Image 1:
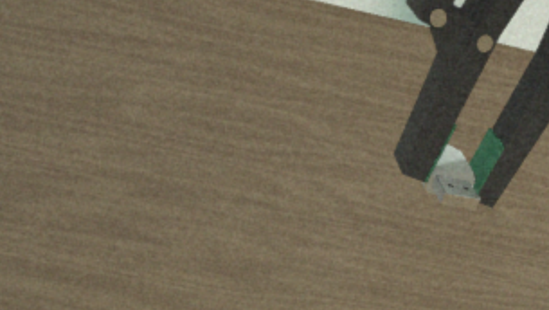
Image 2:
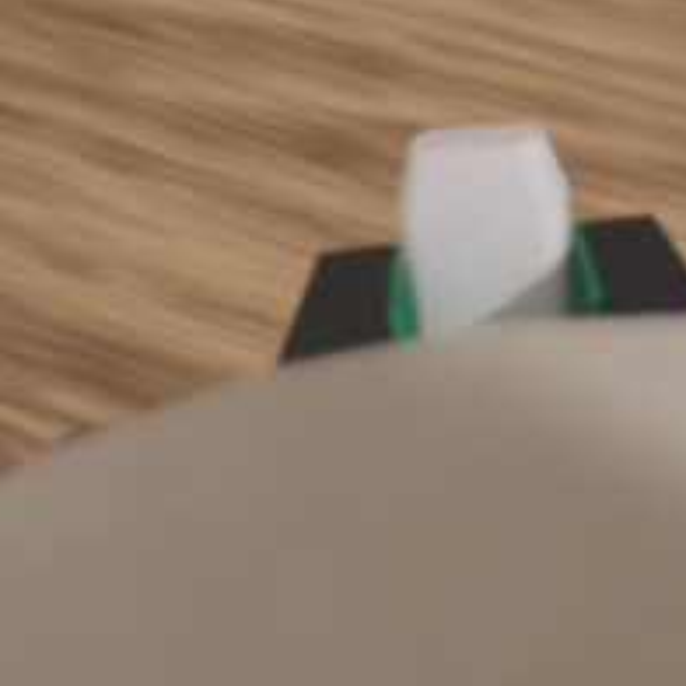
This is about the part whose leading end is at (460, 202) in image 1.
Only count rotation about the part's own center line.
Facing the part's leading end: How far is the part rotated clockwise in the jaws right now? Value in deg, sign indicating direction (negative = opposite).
-10
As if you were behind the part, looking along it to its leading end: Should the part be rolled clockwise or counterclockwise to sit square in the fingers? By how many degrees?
10° counterclockwise
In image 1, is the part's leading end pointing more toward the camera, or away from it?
Toward
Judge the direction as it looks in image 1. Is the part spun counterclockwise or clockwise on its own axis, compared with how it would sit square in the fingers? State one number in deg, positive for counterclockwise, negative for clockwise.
+10
